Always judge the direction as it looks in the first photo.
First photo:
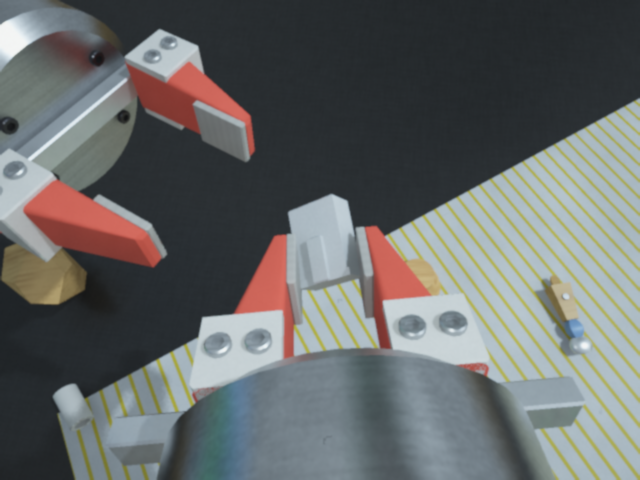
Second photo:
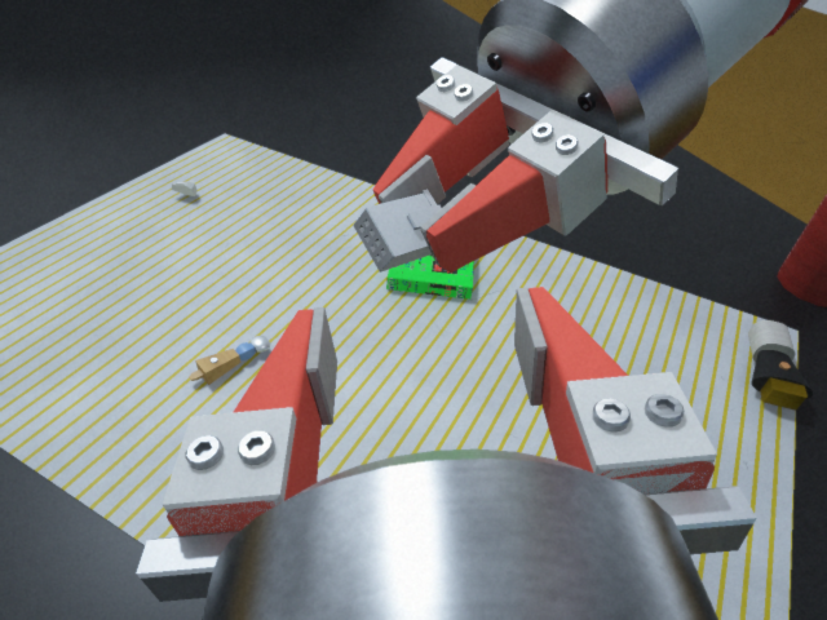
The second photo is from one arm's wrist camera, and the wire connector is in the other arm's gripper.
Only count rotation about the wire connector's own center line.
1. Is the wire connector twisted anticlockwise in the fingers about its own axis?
Yes

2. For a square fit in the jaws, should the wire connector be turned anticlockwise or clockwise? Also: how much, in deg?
31° clockwise
